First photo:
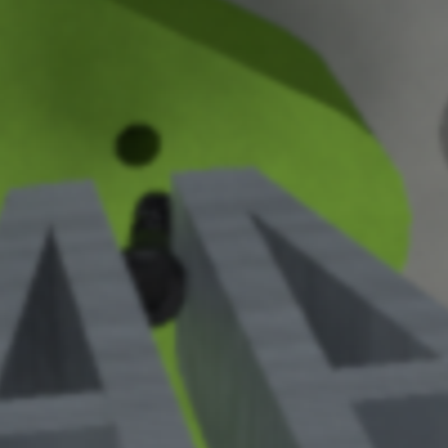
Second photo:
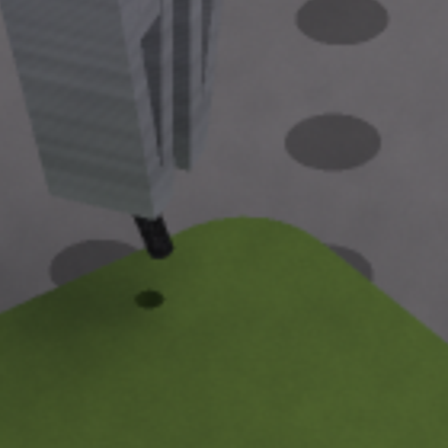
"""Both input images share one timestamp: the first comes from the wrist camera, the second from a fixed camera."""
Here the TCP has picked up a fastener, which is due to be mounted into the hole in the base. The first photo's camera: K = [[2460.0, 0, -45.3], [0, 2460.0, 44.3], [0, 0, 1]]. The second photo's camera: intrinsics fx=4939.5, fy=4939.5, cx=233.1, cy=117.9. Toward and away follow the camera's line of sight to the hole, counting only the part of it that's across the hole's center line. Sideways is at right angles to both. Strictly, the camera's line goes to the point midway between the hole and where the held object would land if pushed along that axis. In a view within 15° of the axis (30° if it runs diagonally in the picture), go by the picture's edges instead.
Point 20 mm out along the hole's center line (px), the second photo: [144, 152]
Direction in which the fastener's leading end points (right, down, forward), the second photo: [0.27, 0.71, 0.65]
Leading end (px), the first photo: [156, 211]

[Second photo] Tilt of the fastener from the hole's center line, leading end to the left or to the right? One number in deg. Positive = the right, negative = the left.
15

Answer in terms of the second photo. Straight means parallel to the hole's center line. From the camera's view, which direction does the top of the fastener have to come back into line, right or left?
Right

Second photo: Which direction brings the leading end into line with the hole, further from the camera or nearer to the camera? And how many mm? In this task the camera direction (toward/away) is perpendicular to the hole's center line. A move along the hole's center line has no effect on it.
Further, 1 mm

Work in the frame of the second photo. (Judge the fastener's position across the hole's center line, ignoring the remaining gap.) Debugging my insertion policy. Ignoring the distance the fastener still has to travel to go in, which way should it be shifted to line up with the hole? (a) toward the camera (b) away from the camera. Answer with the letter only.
b
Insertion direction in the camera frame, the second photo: [0.02, 0.81, 0.59]
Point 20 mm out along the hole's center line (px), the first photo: [193, 276]
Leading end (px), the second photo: [161, 250]
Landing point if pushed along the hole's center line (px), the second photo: [163, 302]
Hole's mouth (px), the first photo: [137, 145]

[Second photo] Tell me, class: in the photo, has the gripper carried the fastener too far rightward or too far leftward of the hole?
It has carried it too far rightward.

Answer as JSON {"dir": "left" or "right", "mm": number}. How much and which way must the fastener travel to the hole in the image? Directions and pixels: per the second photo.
{"dir": "left", "mm": 1}
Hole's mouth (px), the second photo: [149, 299]
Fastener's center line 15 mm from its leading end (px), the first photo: [147, 273]

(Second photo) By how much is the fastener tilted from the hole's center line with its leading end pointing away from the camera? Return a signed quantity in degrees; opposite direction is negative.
6

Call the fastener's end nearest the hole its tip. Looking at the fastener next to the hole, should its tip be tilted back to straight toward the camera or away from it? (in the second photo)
Its tip should be tilted back toward the camera.
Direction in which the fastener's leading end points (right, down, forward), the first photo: [0.12, -0.17, 0.98]
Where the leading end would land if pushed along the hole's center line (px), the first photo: [138, 167]
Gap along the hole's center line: 7 mm
